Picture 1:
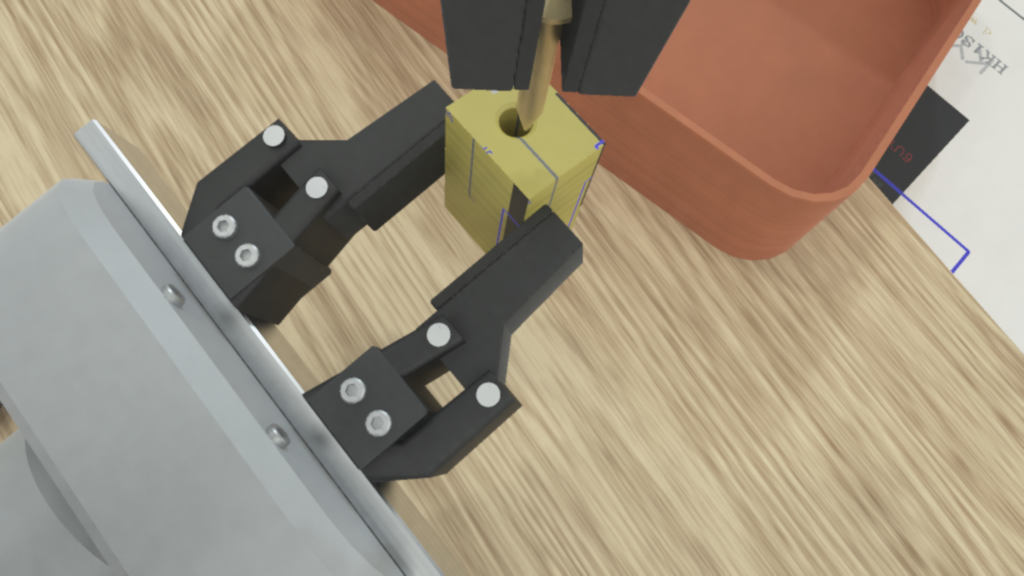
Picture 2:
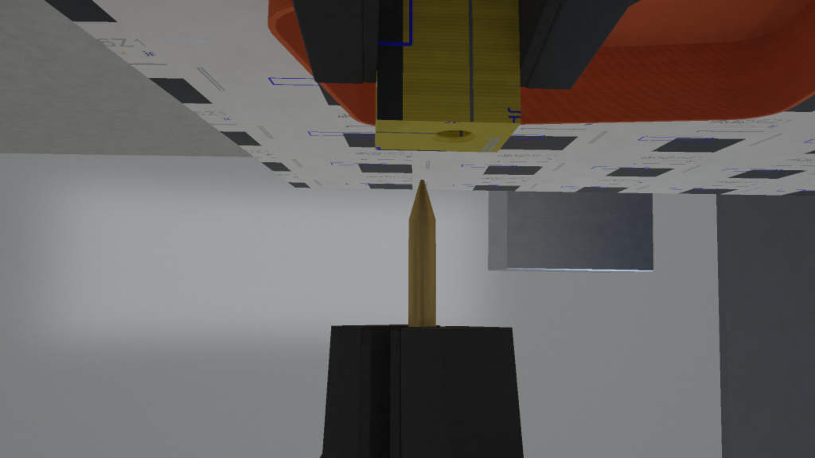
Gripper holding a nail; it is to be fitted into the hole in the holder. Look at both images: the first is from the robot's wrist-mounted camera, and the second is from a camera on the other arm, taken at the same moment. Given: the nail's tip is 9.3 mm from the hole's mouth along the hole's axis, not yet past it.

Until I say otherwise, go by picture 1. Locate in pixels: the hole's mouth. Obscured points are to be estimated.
(516, 120)
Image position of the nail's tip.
(525, 128)
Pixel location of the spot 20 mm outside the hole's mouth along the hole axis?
(527, 57)
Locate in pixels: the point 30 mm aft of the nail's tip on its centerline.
(547, 19)
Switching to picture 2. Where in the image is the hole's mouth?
(453, 136)
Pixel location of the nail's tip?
(422, 180)
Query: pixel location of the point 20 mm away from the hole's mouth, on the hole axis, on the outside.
(454, 242)
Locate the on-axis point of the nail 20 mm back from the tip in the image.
(422, 292)
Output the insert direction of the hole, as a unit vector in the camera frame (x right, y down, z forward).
[0.00, -0.99, 0.13]
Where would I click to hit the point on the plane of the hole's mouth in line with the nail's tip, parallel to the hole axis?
(422, 129)
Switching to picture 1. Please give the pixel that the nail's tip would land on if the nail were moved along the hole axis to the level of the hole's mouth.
(520, 154)
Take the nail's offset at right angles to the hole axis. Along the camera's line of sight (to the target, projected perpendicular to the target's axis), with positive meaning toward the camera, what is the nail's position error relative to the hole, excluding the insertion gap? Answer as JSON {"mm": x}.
{"mm": 7.3}
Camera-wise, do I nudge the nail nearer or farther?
farther
